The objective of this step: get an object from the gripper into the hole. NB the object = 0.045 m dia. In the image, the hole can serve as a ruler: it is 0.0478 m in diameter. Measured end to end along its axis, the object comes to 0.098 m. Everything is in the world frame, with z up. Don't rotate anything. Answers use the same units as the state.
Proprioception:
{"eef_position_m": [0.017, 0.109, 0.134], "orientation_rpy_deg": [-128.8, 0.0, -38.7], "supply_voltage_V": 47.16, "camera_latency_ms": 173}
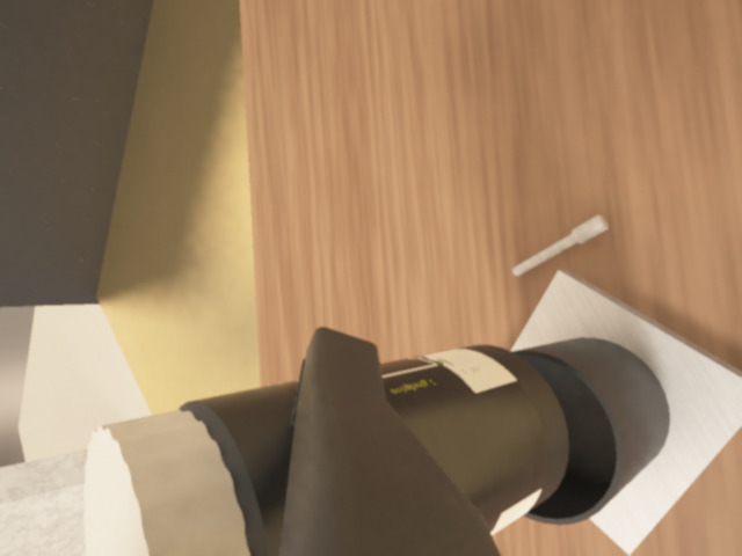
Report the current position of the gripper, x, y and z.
[0.017, 0.109, 0.134]

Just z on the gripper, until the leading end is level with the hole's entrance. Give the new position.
[0.017, 0.109, 0.119]

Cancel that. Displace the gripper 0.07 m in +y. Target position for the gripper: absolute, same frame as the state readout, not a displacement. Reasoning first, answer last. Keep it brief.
Now at [0.017, 0.109, 0.134]
Move by [0.000, 0.070, 0.000]
x: 0.017 + 0.000 = 0.017
y: 0.109 + 0.070 = 0.179
z: 0.134 + 0.000 = 0.134
=> [0.017, 0.179, 0.134]
